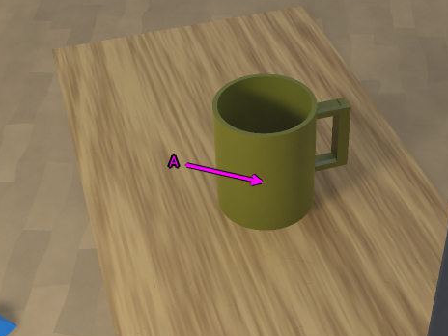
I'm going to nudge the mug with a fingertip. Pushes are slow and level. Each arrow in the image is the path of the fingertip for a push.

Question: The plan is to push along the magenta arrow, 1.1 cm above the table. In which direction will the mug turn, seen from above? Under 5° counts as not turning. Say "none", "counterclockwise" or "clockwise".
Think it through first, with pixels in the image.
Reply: The push goes from (187, 165) to (260, 181).
In the image, it goes mostly right.
The center of mass is at (273, 156). Projected to the push's height, it's at (273, 184).
The push's line passes through the center of mass.
Pushing right, through the center of mass, slides it with almost no turn.
Answer: none
